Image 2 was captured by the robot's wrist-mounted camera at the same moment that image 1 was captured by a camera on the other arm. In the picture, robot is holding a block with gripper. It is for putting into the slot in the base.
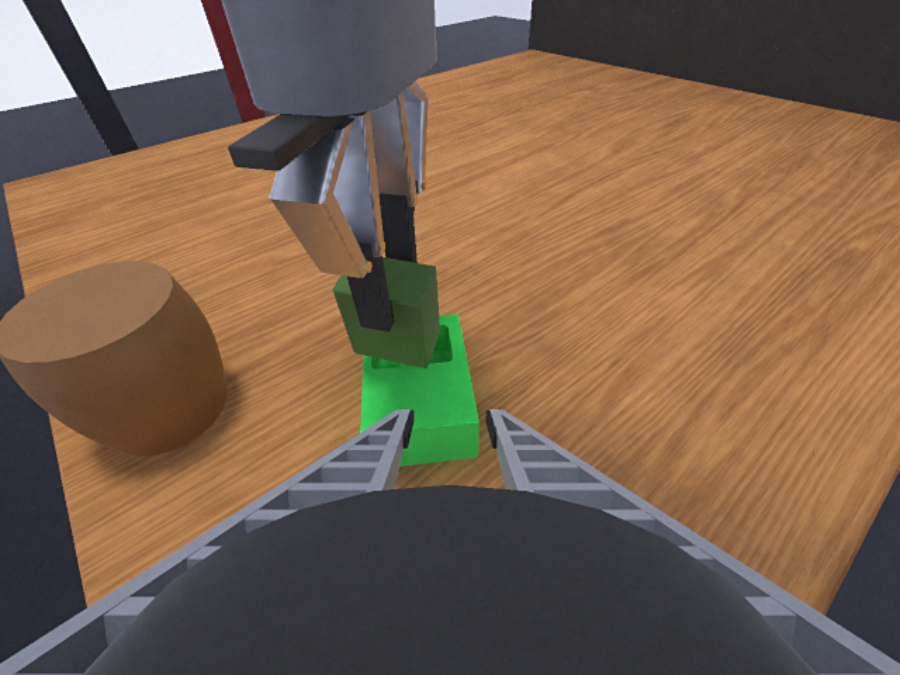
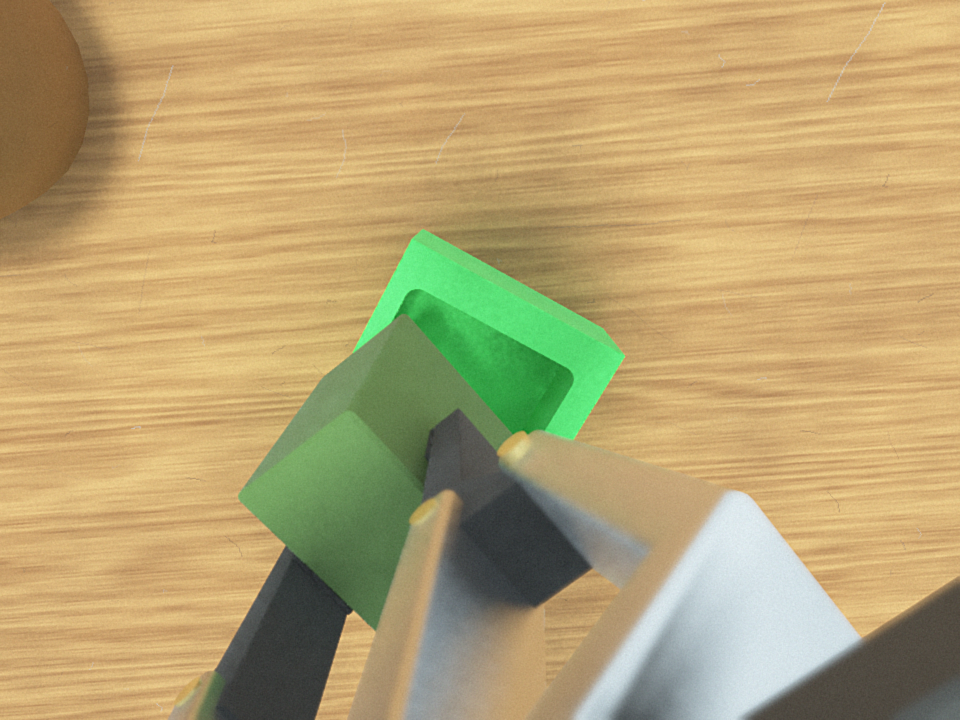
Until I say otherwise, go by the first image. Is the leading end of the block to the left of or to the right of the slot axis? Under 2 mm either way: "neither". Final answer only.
left

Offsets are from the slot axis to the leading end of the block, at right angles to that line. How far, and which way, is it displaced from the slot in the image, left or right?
8.2 mm left

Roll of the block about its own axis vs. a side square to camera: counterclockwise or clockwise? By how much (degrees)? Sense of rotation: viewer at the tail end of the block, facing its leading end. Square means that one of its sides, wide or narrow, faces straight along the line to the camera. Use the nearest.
clockwise, 28°

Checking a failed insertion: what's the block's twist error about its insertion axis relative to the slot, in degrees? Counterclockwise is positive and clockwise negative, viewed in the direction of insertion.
-22°

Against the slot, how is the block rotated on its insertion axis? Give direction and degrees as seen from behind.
Clockwise 22°

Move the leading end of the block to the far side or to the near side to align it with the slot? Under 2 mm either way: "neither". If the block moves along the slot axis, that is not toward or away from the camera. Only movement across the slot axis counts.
far side

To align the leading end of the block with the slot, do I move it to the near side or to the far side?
far side

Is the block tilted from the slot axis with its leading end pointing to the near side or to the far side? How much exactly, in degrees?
far side, 8°

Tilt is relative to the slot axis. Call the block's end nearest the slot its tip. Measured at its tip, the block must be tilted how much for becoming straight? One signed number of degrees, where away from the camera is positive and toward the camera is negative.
-8°

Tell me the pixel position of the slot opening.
(411, 346)

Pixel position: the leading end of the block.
(397, 342)

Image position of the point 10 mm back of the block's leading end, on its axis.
(395, 332)

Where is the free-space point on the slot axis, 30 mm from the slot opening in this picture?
(406, 311)

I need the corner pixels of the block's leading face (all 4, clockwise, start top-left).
(371, 318), (439, 331), (426, 368), (354, 352)

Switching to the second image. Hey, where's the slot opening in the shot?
(466, 383)

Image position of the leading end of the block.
(422, 412)

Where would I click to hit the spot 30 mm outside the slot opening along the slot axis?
(463, 419)

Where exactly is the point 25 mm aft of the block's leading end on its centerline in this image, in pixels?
(406, 461)

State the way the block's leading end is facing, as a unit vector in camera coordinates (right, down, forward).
[0.08, -0.37, 0.93]

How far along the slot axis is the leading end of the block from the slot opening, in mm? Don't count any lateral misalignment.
13.4 mm

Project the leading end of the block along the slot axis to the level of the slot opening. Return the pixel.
(426, 397)

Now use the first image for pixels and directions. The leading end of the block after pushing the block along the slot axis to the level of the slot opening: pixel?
(400, 357)
